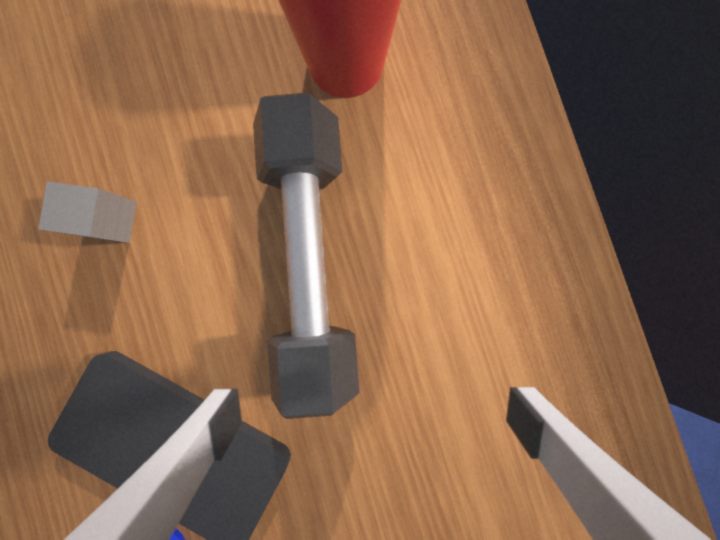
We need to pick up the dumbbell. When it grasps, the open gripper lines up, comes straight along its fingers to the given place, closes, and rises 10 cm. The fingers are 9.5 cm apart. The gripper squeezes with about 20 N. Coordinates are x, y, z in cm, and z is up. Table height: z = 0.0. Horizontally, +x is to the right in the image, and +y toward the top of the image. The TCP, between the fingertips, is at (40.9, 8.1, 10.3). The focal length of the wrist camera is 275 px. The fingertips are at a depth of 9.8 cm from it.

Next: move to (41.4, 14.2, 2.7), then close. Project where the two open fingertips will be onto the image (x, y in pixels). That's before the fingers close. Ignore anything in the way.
(302, 255) and (450, 253)

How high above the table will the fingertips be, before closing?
2.7 cm

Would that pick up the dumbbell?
No

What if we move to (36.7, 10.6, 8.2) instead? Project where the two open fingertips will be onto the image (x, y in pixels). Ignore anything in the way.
(167, 325) and (383, 323)

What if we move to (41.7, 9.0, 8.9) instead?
(274, 367) and (507, 365)

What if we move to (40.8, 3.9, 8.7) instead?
(253, 491) and (485, 490)

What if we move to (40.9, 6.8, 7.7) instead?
(265, 408) and (477, 406)

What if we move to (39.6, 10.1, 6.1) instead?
(250, 327) and (436, 326)

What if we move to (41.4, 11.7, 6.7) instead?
(284, 296) and (478, 294)
